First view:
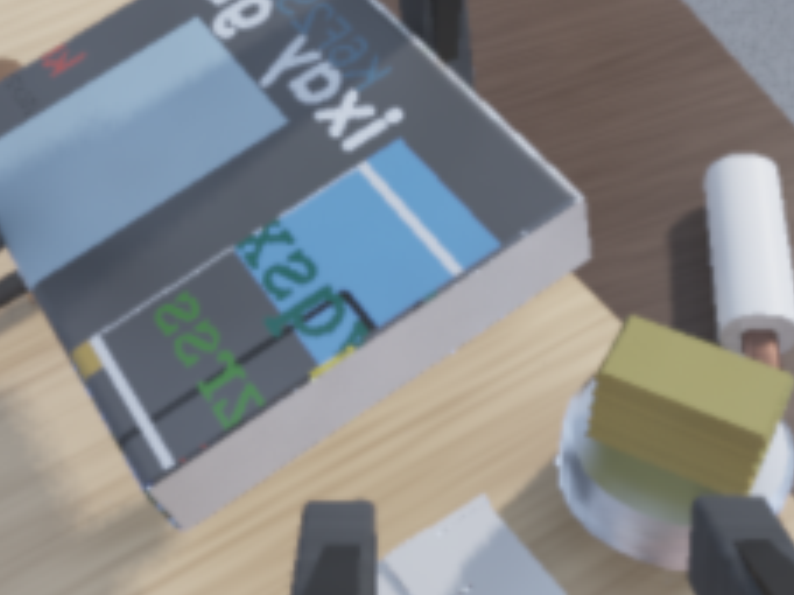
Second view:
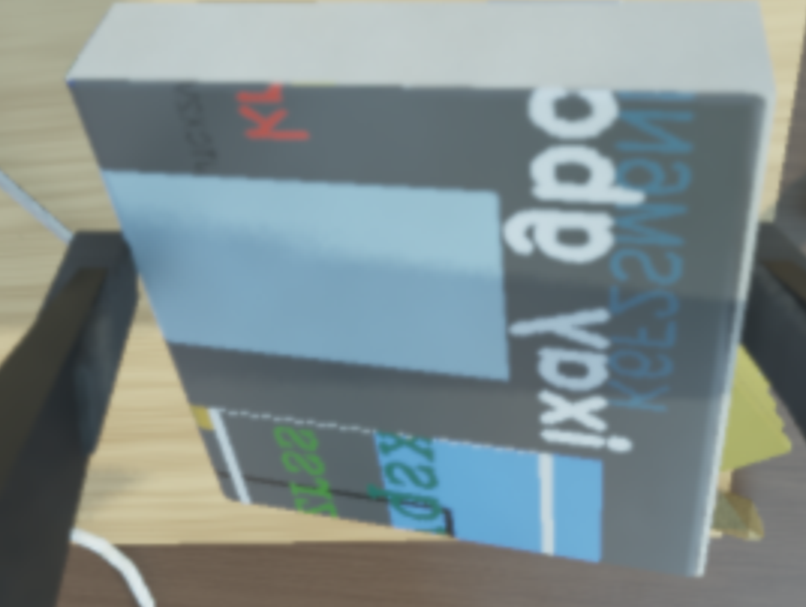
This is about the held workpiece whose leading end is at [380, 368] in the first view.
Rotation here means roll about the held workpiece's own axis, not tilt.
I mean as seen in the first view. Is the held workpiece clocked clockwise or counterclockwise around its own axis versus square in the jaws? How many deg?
counterclockwise, 14°
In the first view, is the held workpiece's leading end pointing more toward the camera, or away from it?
toward
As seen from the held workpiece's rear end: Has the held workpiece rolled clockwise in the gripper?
yes
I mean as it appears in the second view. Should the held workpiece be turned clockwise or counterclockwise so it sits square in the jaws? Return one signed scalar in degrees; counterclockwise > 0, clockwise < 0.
14
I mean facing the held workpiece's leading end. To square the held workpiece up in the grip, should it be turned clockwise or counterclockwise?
clockwise
